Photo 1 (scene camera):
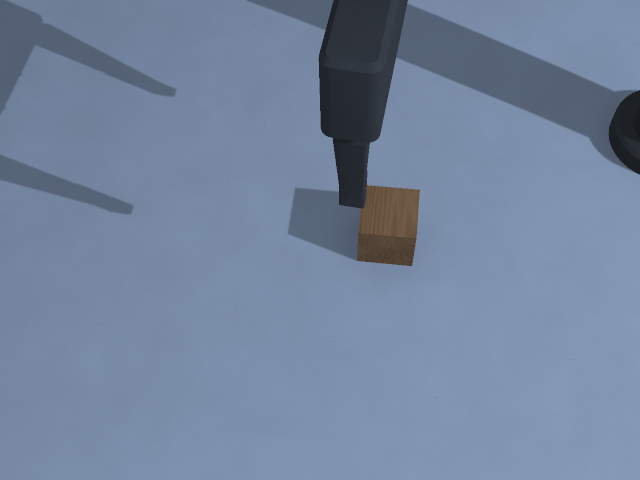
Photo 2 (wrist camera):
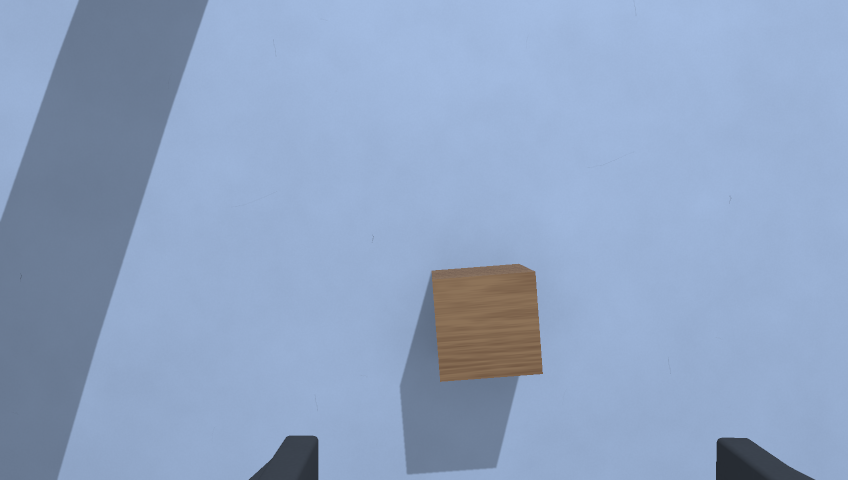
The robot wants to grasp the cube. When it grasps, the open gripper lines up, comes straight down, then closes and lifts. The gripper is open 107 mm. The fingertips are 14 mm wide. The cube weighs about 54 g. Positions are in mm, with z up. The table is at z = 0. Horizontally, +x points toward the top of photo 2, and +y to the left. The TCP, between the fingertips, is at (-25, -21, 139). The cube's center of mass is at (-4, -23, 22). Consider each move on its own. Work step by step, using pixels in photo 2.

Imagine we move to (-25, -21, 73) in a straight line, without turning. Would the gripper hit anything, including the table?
Path of the gripper's tip: (516, 466) to (490, 393)
Height above the table: 139 mm to 73 mm
Nothing is in the way.
Answer: No

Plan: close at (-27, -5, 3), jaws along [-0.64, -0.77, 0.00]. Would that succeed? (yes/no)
Open fingertips: (362, 288) and (523, 423)
Their height above the table: 3 mm
Way in: clear.
The fingers overlap it by 42 mm from their tips.
They meet a corner or a slope.
That's too steep for friction to hold.
Answer: no

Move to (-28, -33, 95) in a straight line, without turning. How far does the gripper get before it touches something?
Path of the gripper's tip: (516, 466) to (530, 421)
Height above the table: 139 mm to 95 mm
Nothing is in the way.
Answer: All the way
